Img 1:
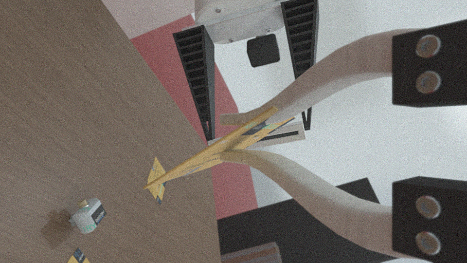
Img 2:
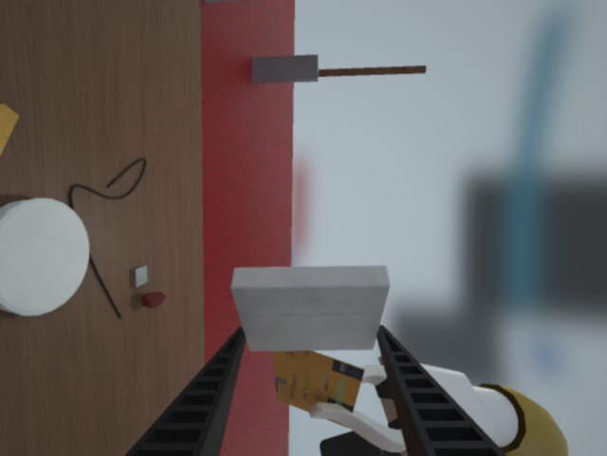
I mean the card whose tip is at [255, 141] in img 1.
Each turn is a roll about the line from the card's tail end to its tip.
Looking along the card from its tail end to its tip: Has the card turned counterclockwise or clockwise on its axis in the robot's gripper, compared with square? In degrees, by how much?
counterclockwise, 31°
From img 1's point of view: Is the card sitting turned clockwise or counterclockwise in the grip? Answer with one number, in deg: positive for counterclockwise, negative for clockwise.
+31
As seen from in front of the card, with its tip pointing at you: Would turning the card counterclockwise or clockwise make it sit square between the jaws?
counterclockwise
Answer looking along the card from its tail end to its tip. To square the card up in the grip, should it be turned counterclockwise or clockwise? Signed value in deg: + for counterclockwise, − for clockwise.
-31
